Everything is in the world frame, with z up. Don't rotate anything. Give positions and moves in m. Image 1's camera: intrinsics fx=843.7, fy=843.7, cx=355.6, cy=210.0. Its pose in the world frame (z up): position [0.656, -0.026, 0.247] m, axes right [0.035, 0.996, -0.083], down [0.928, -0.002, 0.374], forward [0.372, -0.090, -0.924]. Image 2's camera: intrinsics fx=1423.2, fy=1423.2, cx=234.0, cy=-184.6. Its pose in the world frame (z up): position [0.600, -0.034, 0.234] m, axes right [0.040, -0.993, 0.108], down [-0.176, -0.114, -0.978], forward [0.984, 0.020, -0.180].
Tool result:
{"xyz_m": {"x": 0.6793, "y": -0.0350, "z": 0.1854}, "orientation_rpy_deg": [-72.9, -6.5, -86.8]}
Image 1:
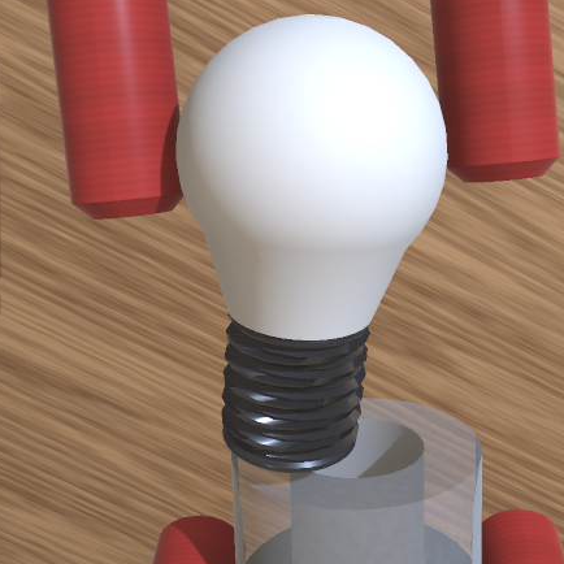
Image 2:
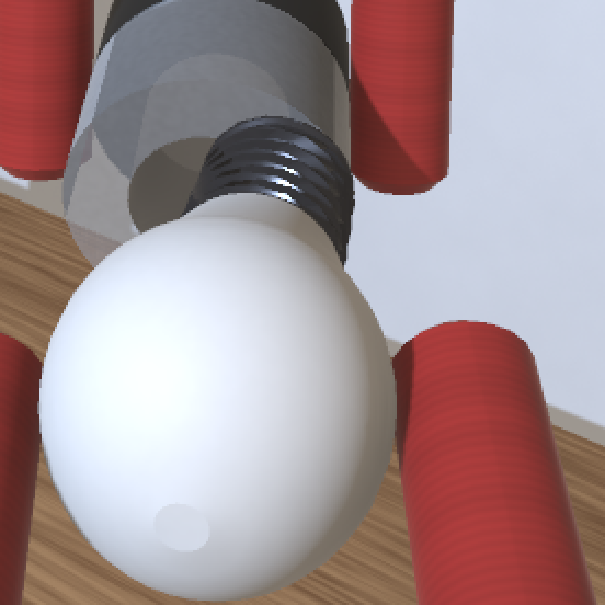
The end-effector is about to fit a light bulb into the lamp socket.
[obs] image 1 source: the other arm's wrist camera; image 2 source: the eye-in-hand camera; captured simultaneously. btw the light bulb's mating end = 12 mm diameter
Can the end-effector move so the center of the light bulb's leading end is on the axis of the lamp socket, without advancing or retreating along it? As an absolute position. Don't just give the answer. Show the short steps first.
Now at {"x": 0.6793, "y": -0.0350, "z": 0.1854}
Move by {"x": 0.0011, "y": 0.0053, "z": -0.0049}
x: 0.6793 + 0.0011 = 0.6804
y: -0.0350 + 0.0053 = -0.0297
z: 0.1854 - 0.0049 = 0.1805
Answer: {"x": 0.6804, "y": -0.0297, "z": 0.1805}

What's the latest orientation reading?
[-72.9, -6.5, -86.8]

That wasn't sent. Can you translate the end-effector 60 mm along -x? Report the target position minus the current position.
{"x": -0.0600, "y": 0.0000, "z": 0.0000}
